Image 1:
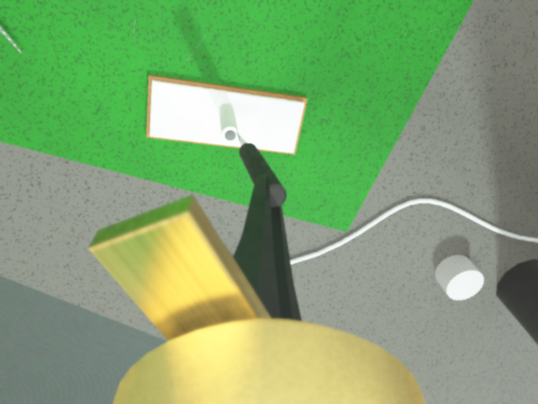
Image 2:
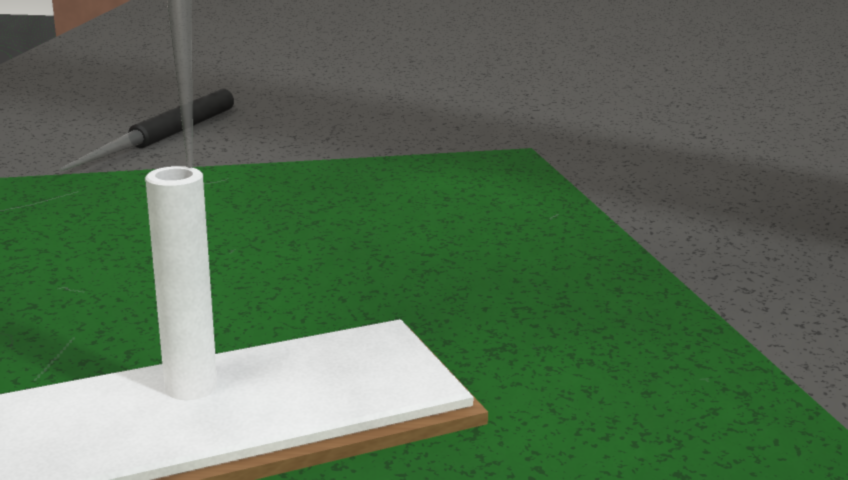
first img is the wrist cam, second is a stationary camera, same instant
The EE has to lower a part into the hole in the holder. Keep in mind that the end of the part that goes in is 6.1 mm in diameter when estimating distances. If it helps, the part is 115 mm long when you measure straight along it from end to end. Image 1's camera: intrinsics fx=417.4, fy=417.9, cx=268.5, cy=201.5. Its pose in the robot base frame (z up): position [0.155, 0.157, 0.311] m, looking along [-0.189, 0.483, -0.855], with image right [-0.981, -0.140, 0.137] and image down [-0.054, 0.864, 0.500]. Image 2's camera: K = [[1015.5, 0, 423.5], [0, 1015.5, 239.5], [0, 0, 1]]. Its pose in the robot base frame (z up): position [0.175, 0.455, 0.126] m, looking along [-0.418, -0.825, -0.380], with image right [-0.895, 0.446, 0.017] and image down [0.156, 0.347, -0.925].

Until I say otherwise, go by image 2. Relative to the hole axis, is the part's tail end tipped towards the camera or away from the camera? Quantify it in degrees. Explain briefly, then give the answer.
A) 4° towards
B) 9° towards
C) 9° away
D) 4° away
If it were straight, the part would be seen about 72° from end-on
It's seen about 81° from end-on
Its tail end leans 81 - 72 = 9° away from the camera, so its tip points towards the camera
Final answer: C

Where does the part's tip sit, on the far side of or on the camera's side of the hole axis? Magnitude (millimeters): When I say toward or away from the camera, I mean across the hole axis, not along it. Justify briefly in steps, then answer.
Image 2: tip at [190, 167], hole at [174, 174]
Image 1: tip at [237, 132], hole at [230, 135]
Let g be the gap along the axis, d the offset away from image 2's camera, and s the offset to the right in image 2
s ≈ 3.4 mm
In image 2 it looks 1.3 mm out along the axis: 0.95 g + 0.31 d = 1.3
In image 1 it looks -1.3 mm out along the axis: 0.36 g - 0.83 d + 0.42 s = -1.3
Solving: g = 0.3 mm, d = 3.4 mm
Final answer: far side, 3.4 mm
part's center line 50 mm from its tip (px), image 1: [249, 153]
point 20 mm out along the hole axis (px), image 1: [232, 147]
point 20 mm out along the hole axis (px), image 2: [166, 79]
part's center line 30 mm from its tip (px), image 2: [180, 22]
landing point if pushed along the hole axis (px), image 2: [190, 168]
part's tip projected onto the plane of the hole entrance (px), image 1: [237, 132]

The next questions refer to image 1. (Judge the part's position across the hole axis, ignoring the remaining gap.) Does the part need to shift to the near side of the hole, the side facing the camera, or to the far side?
far

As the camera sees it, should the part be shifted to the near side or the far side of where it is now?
the far side

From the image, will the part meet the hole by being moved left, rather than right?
Yes

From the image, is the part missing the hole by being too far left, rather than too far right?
No
